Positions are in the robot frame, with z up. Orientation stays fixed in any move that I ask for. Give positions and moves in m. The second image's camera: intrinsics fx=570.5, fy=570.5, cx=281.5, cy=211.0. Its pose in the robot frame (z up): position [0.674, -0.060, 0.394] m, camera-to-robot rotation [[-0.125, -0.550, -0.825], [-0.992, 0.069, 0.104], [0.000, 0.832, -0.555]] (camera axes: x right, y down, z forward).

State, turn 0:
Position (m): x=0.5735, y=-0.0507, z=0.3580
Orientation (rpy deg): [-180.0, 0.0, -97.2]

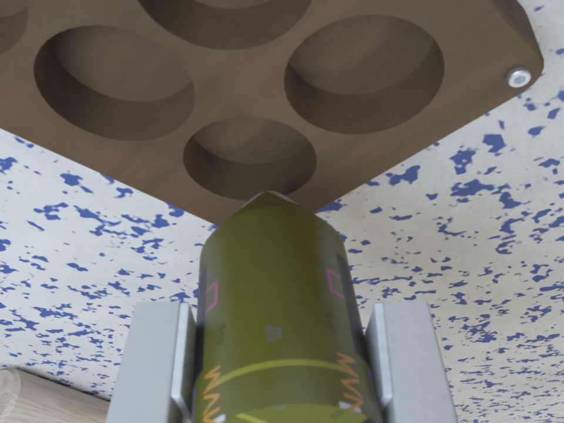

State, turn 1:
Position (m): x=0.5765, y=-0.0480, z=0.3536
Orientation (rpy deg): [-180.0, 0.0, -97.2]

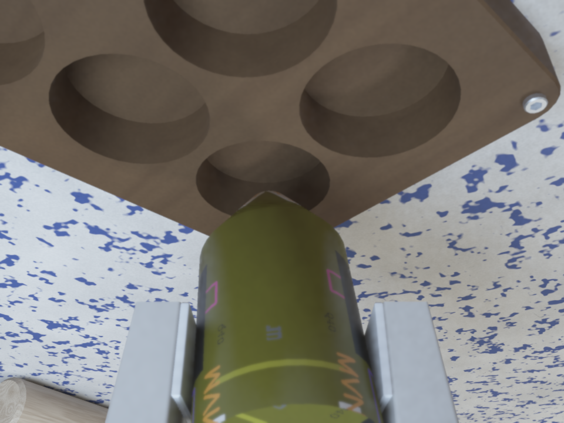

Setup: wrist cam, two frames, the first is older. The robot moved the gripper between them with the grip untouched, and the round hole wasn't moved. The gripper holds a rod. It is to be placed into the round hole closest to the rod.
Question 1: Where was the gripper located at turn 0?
x=0.5735, y=-0.0507, z=0.3580
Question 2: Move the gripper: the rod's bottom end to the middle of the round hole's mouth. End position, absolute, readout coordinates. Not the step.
x=0.5782, y=-0.0469, z=0.3487
